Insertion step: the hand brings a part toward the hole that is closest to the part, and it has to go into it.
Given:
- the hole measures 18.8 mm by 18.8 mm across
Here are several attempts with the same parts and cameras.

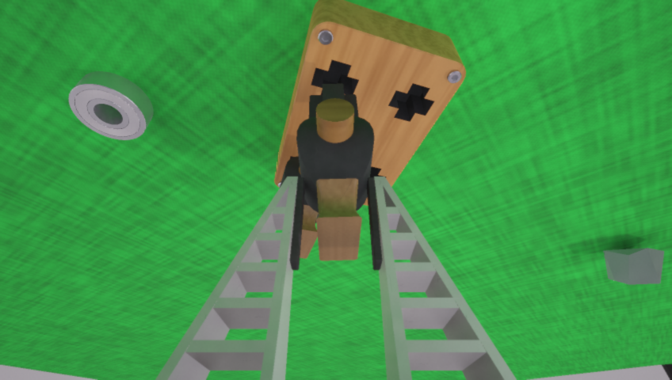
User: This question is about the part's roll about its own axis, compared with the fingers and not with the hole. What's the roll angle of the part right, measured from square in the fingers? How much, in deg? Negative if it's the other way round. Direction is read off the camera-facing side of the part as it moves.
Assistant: 0

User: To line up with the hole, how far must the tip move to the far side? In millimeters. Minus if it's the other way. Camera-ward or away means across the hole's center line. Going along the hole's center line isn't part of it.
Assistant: -2.4

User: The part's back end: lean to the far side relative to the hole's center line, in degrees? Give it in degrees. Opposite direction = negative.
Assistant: +1

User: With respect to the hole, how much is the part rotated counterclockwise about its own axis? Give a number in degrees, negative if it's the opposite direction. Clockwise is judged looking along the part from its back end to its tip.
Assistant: +17

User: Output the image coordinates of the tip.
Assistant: x=332, y=102

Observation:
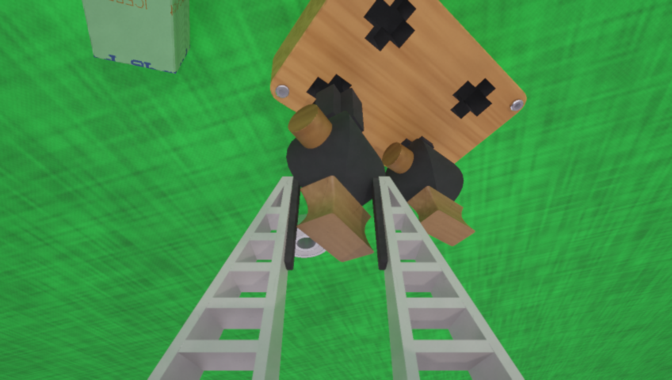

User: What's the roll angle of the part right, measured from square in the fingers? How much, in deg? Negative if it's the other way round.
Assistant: -32

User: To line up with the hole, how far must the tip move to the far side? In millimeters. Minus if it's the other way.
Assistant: -0.8

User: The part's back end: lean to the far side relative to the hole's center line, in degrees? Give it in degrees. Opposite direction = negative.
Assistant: +5

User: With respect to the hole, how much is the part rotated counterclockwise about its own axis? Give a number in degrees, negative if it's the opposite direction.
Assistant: -20

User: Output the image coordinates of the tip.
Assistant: x=337, y=104

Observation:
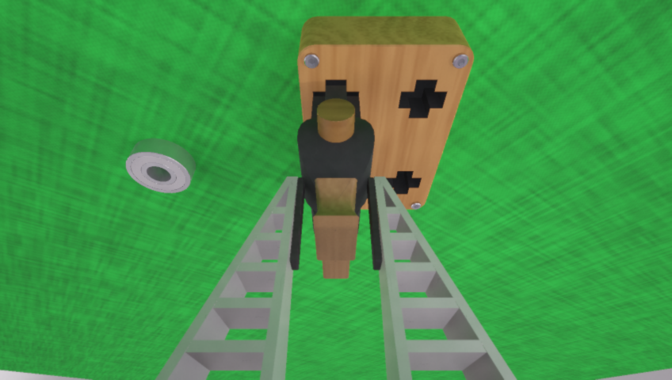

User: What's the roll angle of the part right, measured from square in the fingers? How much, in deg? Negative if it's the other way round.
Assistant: 0

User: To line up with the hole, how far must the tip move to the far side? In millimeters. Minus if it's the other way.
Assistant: 0.0

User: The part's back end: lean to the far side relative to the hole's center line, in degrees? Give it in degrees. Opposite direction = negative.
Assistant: 0

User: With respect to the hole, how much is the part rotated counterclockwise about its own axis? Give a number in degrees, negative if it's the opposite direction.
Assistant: 0

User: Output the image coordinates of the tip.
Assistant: x=335, y=104

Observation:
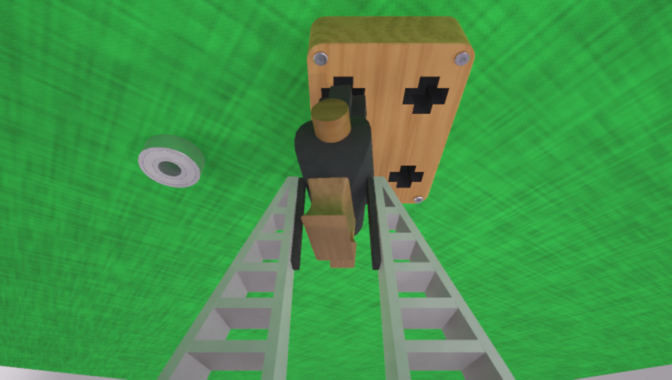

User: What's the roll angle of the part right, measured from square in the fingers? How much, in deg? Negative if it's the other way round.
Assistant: -8

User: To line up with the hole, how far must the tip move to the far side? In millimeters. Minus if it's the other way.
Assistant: +2.9

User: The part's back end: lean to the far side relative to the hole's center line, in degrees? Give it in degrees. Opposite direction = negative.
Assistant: 0

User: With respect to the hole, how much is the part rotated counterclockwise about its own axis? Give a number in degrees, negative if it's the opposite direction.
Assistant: +8

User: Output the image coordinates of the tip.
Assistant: x=343, y=104

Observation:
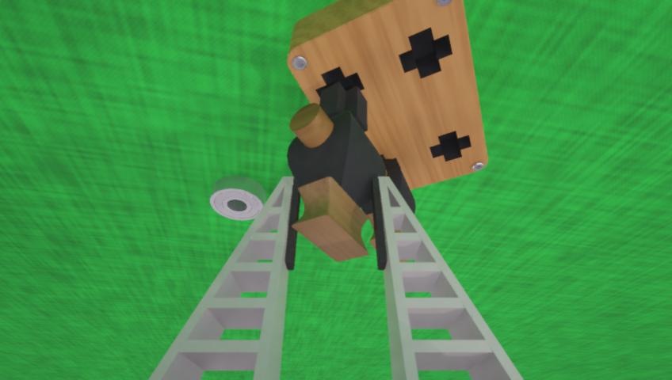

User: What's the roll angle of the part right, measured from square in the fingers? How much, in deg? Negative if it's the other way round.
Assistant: -32

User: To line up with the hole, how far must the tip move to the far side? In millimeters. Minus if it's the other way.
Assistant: -1.6

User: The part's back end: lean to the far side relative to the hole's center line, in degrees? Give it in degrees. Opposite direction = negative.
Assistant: +1

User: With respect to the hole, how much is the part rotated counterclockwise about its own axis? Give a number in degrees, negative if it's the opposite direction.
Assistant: +7

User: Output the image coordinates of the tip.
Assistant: x=342, y=102

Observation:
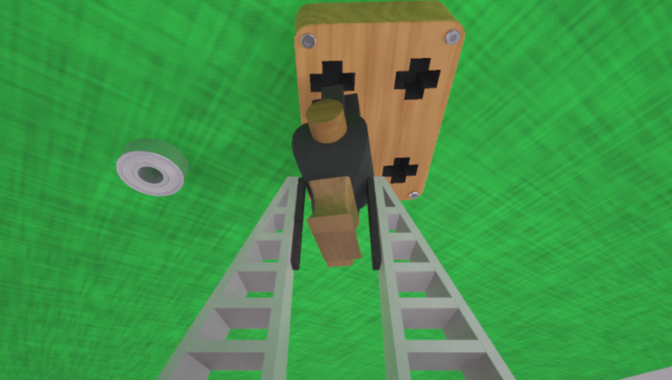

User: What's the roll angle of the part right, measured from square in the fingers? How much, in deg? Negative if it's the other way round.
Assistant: -11

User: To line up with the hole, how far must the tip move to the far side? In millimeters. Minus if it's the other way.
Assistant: -4.6

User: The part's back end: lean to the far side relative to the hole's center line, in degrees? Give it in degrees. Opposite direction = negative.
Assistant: +4

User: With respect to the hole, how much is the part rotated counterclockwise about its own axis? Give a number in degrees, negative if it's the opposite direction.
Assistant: +11

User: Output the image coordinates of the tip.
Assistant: x=336, y=104

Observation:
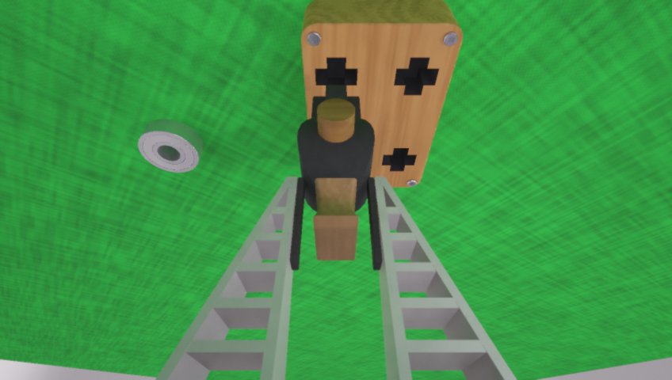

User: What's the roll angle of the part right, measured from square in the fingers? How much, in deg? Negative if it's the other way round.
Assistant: 0

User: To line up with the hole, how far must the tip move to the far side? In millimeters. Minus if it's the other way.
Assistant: +0.1

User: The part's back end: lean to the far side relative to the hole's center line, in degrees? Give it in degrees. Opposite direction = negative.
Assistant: 0

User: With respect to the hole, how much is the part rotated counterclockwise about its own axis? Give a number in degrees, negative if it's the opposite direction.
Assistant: 0

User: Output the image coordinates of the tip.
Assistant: x=336, y=104
